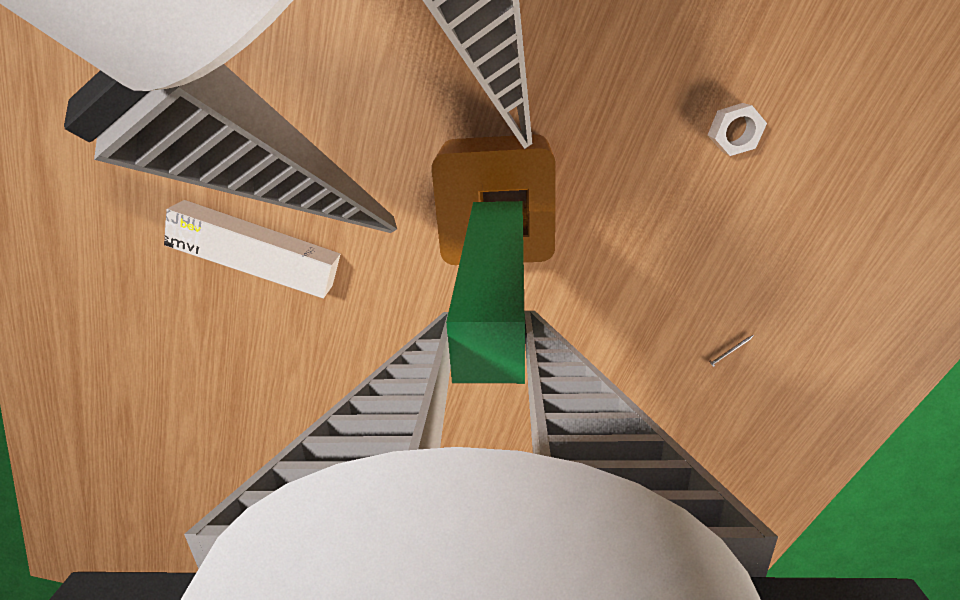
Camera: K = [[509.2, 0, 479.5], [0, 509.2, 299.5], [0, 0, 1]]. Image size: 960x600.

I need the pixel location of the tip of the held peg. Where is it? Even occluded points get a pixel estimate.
(498,224)

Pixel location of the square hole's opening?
(504,214)

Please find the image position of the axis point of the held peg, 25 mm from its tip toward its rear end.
(495,251)

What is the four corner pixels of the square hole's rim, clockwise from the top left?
(479,192), (527,190), (528,235), (482,237)

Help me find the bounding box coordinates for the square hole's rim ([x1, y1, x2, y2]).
[479, 190, 528, 237]

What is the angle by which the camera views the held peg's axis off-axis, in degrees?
22

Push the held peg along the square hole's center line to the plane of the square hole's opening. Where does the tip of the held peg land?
(499,207)

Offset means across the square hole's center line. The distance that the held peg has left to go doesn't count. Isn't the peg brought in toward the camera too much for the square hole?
Yes

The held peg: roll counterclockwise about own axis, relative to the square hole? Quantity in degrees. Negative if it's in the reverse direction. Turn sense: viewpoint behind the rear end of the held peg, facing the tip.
-1

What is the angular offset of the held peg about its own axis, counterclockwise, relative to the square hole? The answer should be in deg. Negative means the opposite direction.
-1

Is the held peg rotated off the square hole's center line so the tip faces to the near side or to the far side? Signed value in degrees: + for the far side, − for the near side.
-3

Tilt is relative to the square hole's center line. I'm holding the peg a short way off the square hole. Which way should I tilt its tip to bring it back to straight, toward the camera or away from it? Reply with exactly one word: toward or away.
away

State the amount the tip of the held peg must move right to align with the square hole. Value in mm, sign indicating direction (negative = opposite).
2.4

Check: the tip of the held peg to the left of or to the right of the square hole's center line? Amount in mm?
2.4 mm left

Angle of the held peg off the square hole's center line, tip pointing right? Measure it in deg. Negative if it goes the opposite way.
1
